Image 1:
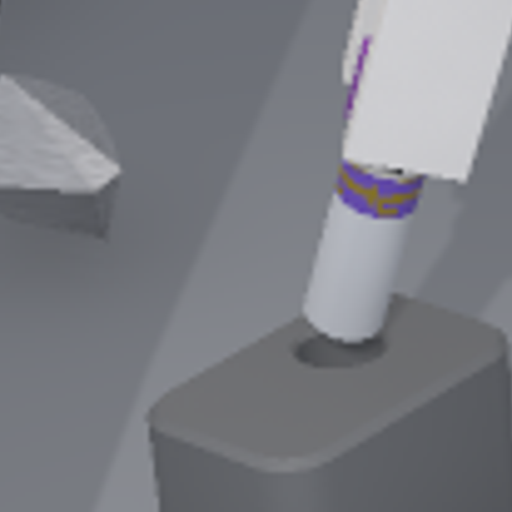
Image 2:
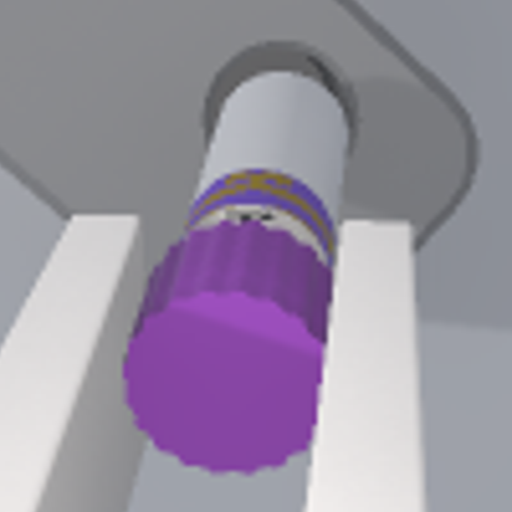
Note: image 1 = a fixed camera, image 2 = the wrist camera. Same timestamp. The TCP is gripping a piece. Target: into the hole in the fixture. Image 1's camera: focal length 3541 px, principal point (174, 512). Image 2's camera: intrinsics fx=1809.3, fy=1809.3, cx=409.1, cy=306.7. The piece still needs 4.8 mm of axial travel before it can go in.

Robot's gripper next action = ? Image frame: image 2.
Swing the piece's back end 10° to the right and 17° toward the top of the picture, pivoting on its leading end. Move the piece 1 mm toward the top of the picture. Then push it straight in.
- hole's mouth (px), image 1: (340, 344)
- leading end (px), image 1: (342, 319)
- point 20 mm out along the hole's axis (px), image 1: (330, 237)
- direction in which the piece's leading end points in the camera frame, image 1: [-0.19, 0.75, 0.63]
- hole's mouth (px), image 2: (281, 119)
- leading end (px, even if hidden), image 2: (283, 129)
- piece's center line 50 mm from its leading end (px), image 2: (232, 366)
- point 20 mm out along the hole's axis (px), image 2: (299, 136)
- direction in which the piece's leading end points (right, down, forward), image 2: [0.02, -0.47, 0.88]
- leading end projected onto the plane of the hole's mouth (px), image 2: (280, 125)
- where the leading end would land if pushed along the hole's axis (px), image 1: (344, 345)

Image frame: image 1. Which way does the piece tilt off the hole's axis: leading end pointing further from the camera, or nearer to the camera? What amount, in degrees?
further, 11°

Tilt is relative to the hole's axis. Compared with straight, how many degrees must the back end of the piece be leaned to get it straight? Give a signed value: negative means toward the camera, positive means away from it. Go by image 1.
+11°

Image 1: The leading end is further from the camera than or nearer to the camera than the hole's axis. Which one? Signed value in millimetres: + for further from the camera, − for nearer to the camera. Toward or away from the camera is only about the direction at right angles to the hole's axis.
0
